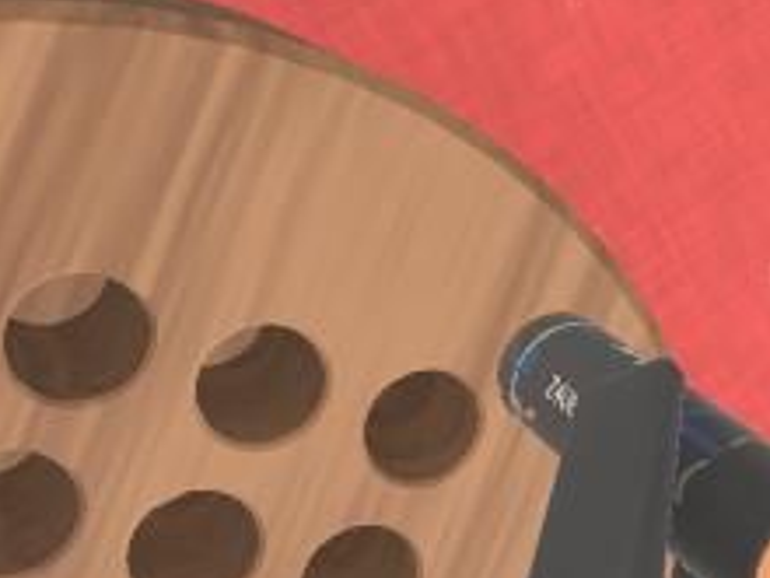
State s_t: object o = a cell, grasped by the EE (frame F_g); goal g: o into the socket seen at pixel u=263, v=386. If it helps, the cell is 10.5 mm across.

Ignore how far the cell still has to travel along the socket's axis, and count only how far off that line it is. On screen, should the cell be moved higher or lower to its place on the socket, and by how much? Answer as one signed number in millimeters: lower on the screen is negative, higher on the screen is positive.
-9.5 mm
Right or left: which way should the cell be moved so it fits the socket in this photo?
left
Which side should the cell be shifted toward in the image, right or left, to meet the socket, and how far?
Left, 17.4 mm
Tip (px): (552,368)
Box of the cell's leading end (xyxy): [497, 313, 605, 423]
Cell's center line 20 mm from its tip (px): (653,446)
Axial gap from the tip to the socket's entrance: 35.7 mm
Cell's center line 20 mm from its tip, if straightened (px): (653,444)
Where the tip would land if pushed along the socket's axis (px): (424,272)
